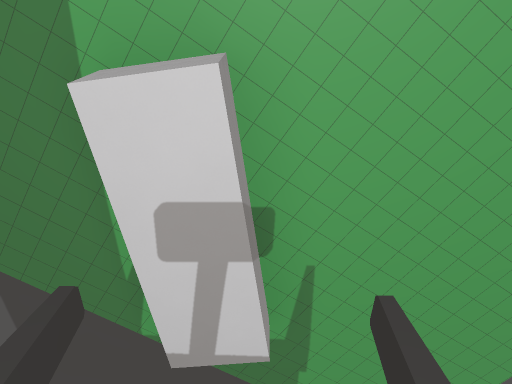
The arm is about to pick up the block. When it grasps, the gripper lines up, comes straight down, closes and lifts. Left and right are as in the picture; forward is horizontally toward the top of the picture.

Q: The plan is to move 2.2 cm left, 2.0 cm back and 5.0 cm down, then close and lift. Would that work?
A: No.
